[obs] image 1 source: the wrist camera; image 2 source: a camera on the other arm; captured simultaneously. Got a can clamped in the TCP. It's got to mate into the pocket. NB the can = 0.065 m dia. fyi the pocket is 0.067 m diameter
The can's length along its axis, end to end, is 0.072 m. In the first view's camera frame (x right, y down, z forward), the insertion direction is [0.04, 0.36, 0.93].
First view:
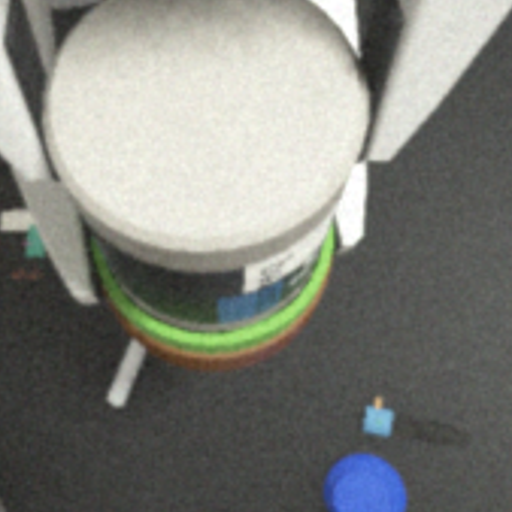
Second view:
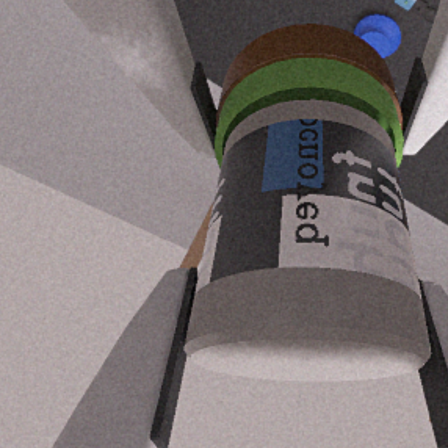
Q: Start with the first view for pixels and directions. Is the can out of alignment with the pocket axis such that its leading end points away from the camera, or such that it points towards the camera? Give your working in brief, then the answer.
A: If it were straight, the can would be seen about 23° from end-on
It's seen about 21° from end-on
Its rear end leans 23 - 21 = 2° towards the camera, so its leading end points away from the camera
Final answer: away
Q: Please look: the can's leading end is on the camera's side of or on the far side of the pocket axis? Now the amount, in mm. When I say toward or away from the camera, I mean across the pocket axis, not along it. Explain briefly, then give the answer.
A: The first view: leading end at [212, 226], pocket at [211, 226]
The second view: leading end at [309, 163], pocket at [308, 159]
Let g be the gap along the axis, d the offset away from the first view's camera, and s the offset to the right in the first view
s ≈ 0.2 mm
In the first view it looks 0.0 mm out along the axis: 0.4 g + 0.92 d = 0.0
In the second view it looks 1.3 mm out along the axis: 0.73 g - 0.67 d + 0.12 s = 1.3
Solving: g = 1.2 mm, d = -0.5 mm
Final answer: 0.5 mm to the camera's side
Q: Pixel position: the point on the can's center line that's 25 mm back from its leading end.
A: [210, 191]
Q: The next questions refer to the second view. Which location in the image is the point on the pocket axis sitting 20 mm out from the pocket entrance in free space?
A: [309, 201]
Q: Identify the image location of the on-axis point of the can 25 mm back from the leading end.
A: [308, 217]
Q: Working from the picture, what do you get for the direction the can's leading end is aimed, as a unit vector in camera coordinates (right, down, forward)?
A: [0.02, -0.81, 0.58]
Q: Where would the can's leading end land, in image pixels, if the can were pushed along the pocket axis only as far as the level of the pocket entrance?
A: [309, 160]
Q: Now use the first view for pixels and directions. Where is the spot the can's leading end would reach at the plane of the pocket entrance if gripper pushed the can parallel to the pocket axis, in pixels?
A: [212, 227]
